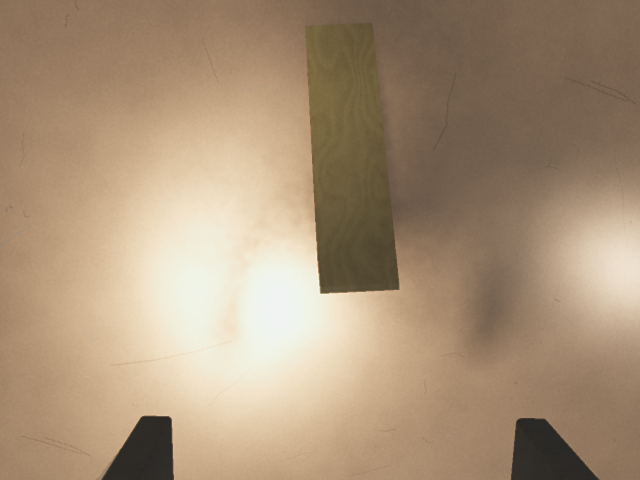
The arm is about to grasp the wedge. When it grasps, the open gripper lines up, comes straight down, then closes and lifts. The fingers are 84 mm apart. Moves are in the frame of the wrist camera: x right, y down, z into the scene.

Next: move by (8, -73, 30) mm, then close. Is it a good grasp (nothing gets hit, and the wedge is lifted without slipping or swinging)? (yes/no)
yes

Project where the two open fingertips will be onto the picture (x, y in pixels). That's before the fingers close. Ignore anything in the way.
(228, 181) and (501, 186)

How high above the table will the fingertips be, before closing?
23 mm

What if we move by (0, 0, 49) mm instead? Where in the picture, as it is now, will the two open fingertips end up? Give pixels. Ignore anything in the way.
(214, 401) and (458, 403)
